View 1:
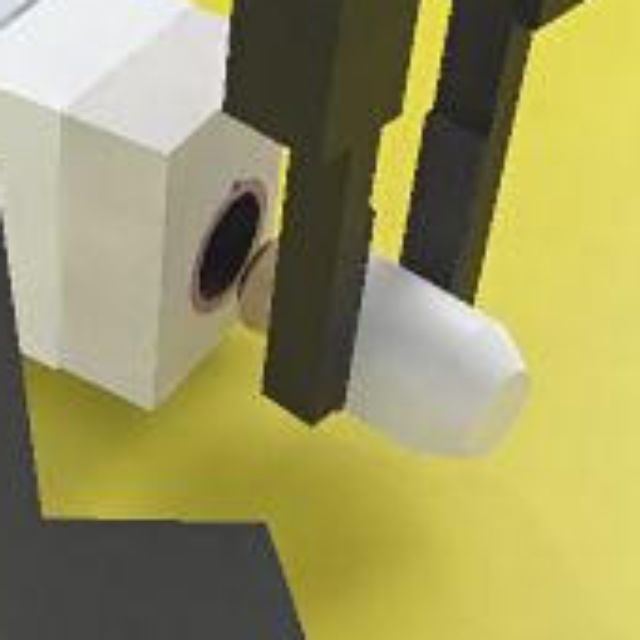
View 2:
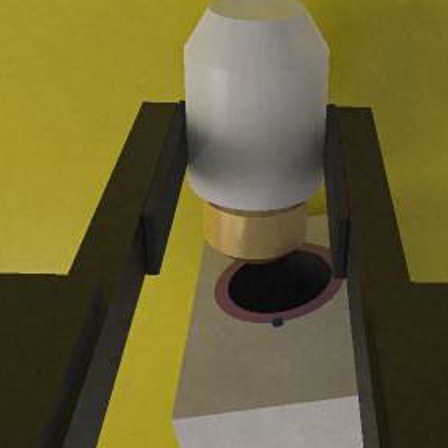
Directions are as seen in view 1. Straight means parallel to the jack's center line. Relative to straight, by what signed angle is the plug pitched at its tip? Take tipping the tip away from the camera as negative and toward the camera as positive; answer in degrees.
-8°
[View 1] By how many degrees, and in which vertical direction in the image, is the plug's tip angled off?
8° up
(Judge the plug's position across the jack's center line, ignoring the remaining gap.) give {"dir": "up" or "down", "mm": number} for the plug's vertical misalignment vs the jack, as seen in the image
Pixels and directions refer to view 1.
{"dir": "down", "mm": 1.6}
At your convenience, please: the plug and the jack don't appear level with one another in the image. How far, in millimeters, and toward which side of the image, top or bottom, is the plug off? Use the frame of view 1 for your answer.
Toward the bottom, 1.6 mm
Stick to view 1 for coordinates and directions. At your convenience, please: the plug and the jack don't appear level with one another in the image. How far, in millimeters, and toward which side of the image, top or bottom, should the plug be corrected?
Toward the top, 1.6 mm
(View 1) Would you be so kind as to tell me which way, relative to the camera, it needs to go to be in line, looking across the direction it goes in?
Toward the camera
